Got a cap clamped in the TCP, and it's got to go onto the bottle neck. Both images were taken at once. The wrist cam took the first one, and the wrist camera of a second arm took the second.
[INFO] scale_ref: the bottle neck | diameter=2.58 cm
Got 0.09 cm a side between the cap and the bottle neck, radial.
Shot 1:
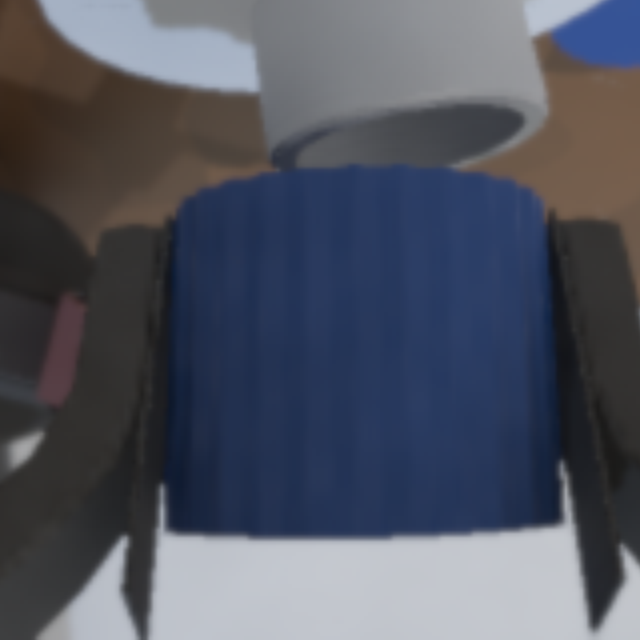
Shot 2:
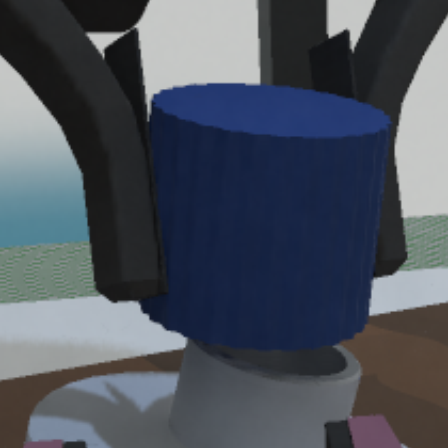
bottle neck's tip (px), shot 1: (411, 145)
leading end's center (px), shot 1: (359, 218)
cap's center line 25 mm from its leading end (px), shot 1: (364, 494)
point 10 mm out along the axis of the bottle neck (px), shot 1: (431, 250)
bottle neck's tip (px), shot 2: (276, 346)
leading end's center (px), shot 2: (253, 308)
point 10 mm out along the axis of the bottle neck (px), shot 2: (292, 282)
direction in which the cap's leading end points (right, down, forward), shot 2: [-0.10, 0.93, 0.34]
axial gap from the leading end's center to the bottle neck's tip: 5.9 mm
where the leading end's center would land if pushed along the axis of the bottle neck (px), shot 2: (244, 346)
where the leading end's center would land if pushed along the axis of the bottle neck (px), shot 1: (348, 157)
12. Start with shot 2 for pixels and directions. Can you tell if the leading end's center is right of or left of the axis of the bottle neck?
left
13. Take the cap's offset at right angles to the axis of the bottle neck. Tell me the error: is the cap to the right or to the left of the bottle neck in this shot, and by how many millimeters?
To the left, 4.5 millimeters
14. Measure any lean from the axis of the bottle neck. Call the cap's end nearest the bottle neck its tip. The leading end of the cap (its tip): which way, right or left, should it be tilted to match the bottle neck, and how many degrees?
Left, 8°
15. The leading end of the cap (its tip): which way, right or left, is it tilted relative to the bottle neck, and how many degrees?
Right, 8°
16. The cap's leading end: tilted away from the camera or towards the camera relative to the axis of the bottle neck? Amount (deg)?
away, 3 degrees
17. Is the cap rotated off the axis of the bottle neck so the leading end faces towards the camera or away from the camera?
away
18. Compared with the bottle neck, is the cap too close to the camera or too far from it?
Too close
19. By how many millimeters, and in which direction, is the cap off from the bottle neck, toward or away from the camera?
3.5 mm toward the camera
